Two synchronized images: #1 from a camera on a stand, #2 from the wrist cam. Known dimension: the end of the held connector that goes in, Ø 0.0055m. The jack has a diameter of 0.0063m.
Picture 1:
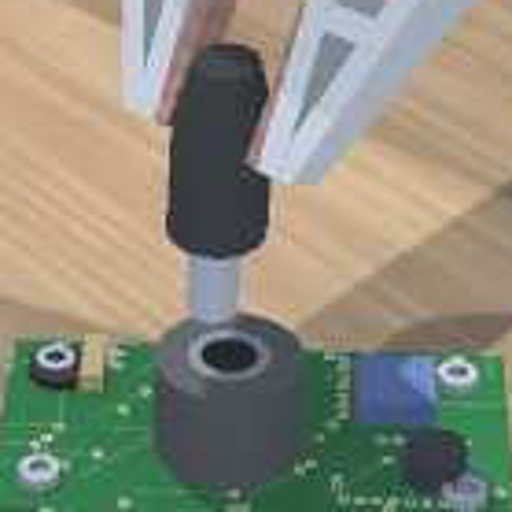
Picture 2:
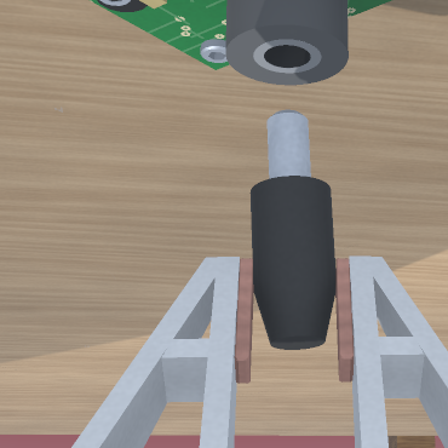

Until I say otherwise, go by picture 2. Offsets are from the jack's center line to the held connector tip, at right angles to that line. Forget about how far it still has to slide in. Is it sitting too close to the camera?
No

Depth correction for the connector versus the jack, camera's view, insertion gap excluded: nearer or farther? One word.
nearer

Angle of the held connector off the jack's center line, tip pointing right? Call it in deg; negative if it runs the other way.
-3

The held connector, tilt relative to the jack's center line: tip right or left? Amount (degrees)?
3° left
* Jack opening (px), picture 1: (229, 355)
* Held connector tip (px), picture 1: (211, 312)
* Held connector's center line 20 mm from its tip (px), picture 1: (221, 157)
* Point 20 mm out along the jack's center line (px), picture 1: (233, 202)
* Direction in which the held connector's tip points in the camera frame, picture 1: [0.04, 0.79, 0.61]
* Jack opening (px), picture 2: (287, 56)
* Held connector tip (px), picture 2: (287, 116)
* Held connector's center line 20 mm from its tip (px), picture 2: (293, 256)
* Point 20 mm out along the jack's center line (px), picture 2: (287, 194)
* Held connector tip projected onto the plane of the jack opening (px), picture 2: (287, 67)
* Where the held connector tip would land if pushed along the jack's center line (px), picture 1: (210, 367)

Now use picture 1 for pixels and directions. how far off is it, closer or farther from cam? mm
closer, 2 mm

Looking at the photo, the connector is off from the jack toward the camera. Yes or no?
Yes
